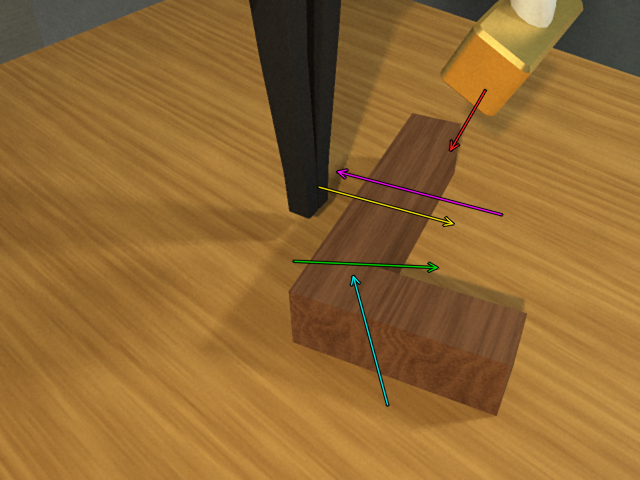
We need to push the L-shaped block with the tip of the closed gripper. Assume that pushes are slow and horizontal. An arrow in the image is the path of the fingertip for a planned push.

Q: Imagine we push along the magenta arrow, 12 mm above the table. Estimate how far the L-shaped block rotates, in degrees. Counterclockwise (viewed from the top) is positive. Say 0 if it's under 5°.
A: 37
